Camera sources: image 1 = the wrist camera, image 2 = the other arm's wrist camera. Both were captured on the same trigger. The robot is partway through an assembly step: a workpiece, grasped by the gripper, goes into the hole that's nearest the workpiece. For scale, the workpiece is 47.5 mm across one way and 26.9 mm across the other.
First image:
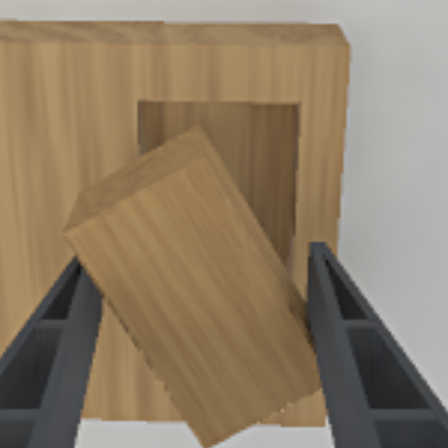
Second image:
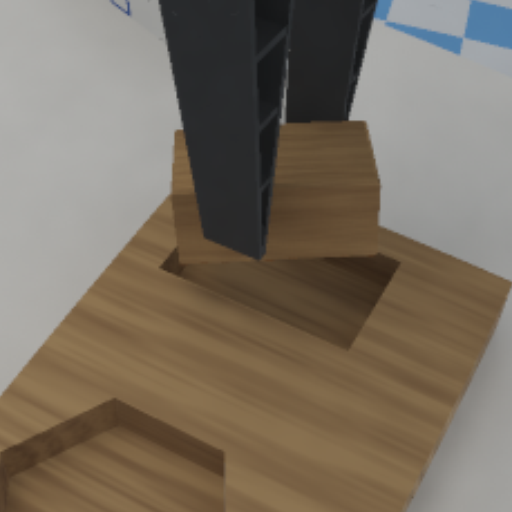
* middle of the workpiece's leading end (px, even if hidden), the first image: (200, 255)
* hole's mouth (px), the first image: (217, 218)
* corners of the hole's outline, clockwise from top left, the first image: (136, 100), (300, 103), (290, 325), (143, 321)
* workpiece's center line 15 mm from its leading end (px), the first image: (202, 290)
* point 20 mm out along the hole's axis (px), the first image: (215, 269)
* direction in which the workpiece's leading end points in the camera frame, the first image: [-0.03, -0.19, 0.98]
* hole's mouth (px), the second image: (281, 264)
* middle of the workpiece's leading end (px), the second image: (276, 227)
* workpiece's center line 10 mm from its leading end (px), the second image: (274, 195)
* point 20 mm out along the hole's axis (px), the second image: (285, 211)
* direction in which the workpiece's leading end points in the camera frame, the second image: [0.08, 0.65, 0.75]
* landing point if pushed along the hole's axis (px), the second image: (273, 270)
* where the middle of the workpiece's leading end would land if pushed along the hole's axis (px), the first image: (204, 214)
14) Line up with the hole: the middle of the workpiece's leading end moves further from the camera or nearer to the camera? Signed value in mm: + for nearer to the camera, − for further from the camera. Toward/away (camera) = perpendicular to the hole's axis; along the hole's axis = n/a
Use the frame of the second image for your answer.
-2
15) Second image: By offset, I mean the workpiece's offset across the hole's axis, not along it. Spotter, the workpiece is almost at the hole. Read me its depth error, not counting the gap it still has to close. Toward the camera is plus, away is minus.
+2 mm
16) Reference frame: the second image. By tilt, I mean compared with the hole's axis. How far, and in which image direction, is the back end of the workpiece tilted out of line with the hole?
5° to the left
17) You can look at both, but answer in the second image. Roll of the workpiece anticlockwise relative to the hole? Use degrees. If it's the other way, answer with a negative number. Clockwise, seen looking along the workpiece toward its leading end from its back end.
+30
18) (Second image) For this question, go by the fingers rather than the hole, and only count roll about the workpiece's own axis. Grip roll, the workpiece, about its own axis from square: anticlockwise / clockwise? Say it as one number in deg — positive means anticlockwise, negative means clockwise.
+30
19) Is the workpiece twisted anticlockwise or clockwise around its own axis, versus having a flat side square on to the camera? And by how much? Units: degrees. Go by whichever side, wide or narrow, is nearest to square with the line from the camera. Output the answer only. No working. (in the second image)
1° anticlockwise
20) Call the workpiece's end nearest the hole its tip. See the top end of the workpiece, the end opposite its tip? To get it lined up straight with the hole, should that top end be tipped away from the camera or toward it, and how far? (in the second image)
Toward the camera, 7 degrees.
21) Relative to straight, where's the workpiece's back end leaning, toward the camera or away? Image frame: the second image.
It's leaning away from the camera.
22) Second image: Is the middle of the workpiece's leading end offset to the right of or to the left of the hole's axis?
left
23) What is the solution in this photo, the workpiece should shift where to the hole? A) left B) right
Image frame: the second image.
B
